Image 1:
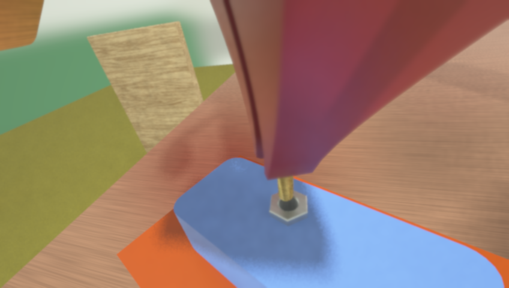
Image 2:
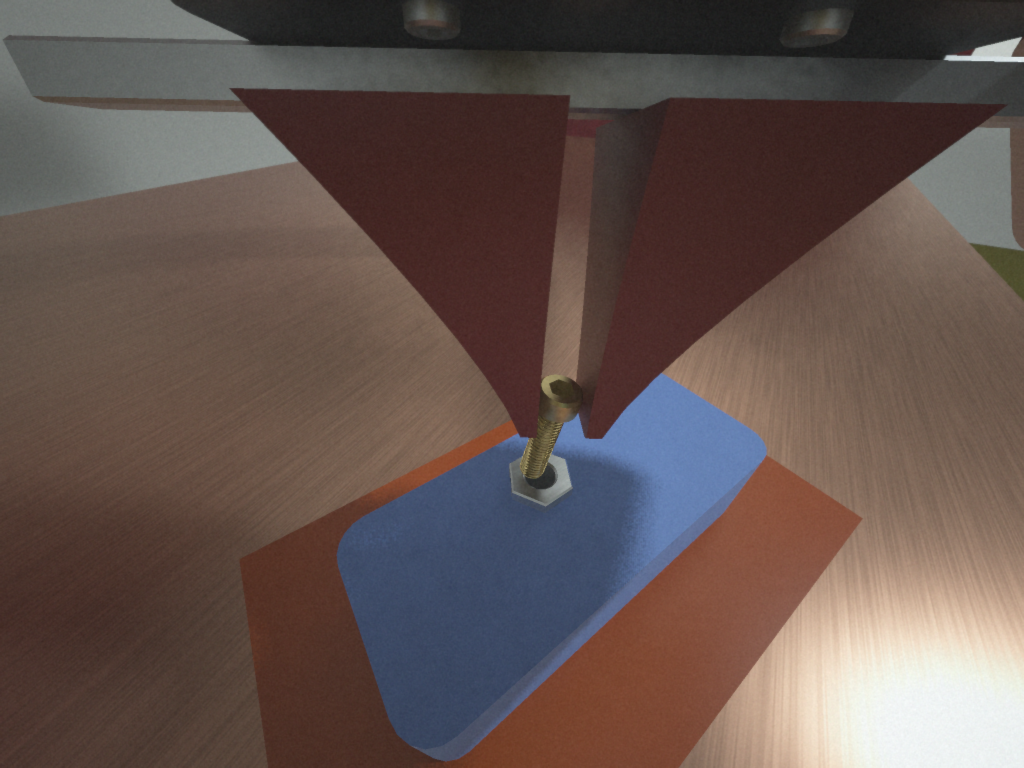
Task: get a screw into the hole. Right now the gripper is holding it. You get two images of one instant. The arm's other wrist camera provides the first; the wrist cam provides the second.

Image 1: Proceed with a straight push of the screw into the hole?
No. Swing the screw's upper end 2.5° to the left and 10.1° further from the camera, pivoting on its tip. Move the screw 0.7 mm to the right and 2.2 mm nearer to the camera. Then push it straight in.
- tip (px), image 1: (285, 194)
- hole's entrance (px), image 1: (288, 202)
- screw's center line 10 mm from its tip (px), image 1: (285, 179)
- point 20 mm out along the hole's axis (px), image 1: (284, 164)
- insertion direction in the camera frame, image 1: [0.15, 0.83, 0.54]
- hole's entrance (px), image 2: (540, 474)
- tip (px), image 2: (531, 468)
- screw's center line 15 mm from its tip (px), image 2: (546, 428)
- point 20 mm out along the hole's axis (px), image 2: (545, 418)
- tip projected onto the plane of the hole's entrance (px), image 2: (531, 474)
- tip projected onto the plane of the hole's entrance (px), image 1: (286, 198)
